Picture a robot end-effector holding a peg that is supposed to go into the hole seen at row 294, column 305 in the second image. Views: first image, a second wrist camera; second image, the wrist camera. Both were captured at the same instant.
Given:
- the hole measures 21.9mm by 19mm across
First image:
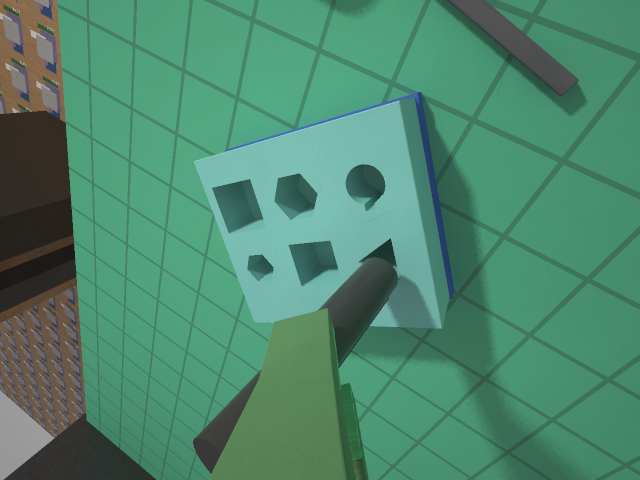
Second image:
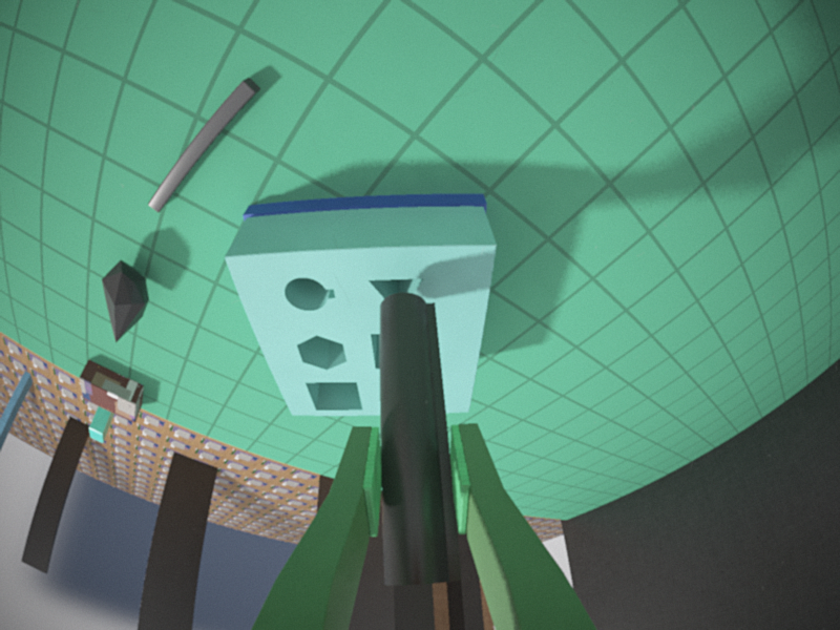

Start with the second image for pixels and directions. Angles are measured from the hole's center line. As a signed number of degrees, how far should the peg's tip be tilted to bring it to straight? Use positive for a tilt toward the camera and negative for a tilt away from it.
-8°

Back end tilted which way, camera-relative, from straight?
Away from the camera.

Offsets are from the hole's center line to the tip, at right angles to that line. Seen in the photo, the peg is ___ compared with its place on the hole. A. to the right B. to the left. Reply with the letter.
A

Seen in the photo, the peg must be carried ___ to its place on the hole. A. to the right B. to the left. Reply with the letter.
B

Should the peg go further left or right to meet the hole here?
left

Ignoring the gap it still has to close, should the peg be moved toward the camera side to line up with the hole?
No

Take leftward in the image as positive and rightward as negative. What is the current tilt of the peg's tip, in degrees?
3°

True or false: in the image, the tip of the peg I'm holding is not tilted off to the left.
False
